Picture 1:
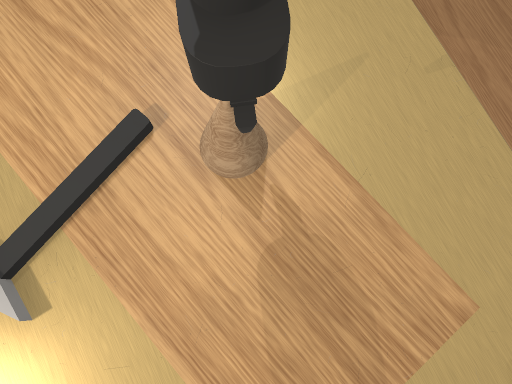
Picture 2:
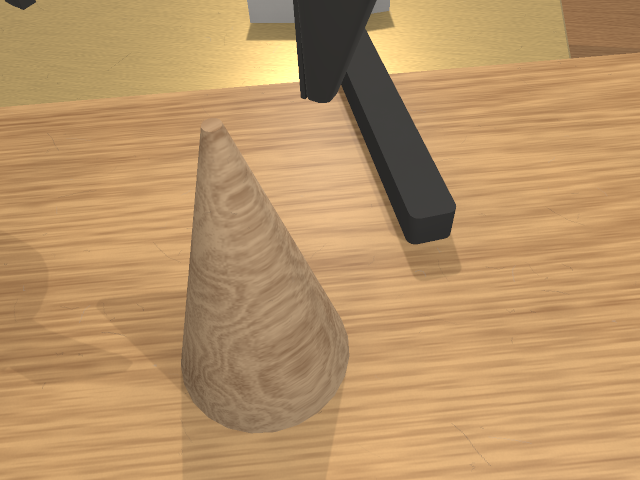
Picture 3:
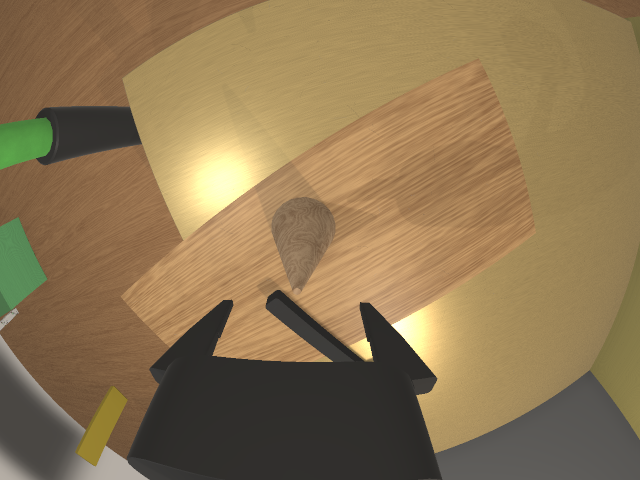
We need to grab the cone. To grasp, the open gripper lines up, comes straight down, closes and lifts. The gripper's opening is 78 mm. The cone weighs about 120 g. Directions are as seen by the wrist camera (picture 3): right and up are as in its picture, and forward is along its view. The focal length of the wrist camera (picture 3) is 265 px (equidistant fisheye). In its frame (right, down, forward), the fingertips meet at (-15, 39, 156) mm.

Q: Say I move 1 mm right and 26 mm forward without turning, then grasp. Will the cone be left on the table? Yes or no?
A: Yes

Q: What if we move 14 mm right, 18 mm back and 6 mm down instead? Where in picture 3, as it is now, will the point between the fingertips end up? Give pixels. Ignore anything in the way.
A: (318, 324)

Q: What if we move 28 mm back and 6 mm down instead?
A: (290, 329)

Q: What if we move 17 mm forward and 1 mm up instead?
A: (297, 297)

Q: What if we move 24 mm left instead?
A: (256, 303)

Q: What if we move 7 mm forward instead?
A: (296, 302)

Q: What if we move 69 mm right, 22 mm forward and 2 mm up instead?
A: (397, 292)

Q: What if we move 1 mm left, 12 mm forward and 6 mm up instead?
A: (295, 291)

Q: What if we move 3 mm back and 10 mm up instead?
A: (294, 290)
